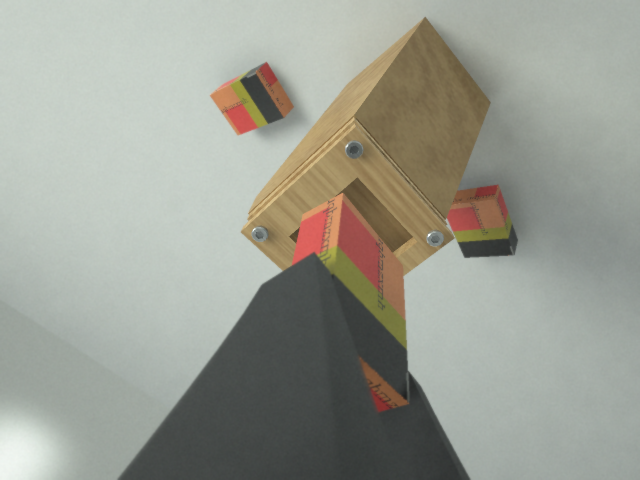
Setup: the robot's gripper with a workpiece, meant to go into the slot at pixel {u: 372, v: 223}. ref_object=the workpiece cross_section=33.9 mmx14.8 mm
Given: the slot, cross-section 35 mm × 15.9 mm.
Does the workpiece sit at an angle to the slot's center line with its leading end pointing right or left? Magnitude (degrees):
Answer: Right, 6°
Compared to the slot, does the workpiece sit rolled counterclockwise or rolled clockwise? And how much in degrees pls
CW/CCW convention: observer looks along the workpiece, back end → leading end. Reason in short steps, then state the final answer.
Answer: Across its leading end, its midline runs from (335, 249) to (374, 231)
Matched to the slot, that would run from (337, 251) to (372, 229)
So it's rolled about 8° clockwise
Answer: Clockwise, 8°
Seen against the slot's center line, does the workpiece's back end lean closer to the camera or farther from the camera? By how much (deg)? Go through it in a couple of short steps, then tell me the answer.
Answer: Leading end at (354, 240)
30 mm back along its center line: (349, 316)
If it were straight, that would be at (358, 291)
The difference has a component of 26.1 px farther from the camera
At about 3.3 px/mm, that's 26.1 / 3.3 = 7.9 mm
Its back end leans asin(7.9 / 30) = 15° that way, so its leading end points closer to the camera
Answer: Farther, 15°
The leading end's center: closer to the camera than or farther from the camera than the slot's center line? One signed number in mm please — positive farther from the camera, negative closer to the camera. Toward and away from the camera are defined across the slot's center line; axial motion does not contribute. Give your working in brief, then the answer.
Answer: Leading end at (354, 240), slot at (372, 223)
Gap along the axis ≈ 30.7 mm
Pushed straight in, it lands at (352, 205)
Its miss has a component of 20.2 px closer to the camera
Scale that way ≈ 2.46 px/mm
Offset = 20.2 / 2.46 = 8.2 mm
Answer: -8.2
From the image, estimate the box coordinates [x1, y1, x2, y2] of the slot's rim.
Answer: [325, 177, 417, 266]
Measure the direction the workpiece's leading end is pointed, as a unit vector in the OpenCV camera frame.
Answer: [0.10, -0.66, 0.75]
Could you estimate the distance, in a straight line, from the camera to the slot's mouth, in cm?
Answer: 17.2 cm
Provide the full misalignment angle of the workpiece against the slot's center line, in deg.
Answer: 16°
